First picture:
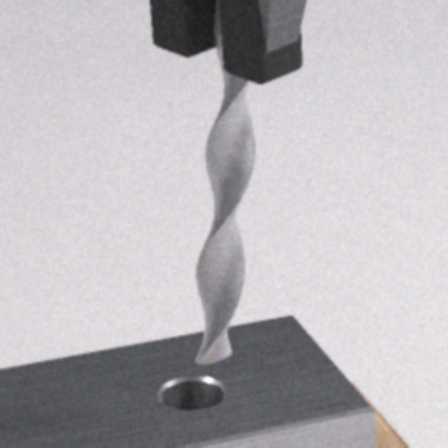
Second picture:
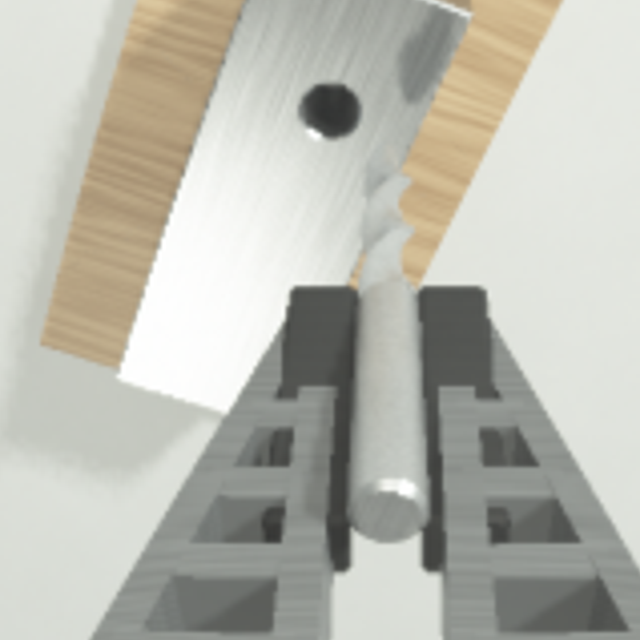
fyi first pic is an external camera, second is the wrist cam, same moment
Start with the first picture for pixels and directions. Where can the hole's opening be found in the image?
[192, 393]

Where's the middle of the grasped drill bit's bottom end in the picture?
[213, 356]

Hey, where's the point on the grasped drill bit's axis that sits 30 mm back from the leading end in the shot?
[232, 116]

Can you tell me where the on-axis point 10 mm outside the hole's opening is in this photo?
[191, 319]

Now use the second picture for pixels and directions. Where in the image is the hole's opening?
[330, 111]

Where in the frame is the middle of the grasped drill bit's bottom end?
[387, 162]

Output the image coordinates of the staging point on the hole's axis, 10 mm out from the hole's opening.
[326, 144]

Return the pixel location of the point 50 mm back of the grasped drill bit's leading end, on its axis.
[387, 363]

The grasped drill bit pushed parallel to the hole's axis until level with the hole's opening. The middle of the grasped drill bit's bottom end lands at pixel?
[387, 132]

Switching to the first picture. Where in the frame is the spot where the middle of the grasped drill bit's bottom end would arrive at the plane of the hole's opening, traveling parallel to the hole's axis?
[214, 423]

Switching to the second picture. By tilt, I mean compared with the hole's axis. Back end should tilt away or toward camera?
away

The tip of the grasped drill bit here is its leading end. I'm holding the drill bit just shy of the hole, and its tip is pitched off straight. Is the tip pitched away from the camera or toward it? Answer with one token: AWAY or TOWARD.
AWAY

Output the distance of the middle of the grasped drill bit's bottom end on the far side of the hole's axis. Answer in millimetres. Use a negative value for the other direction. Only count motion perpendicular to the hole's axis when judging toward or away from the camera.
+2.5

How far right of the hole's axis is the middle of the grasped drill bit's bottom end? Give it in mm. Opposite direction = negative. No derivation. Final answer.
+7.8
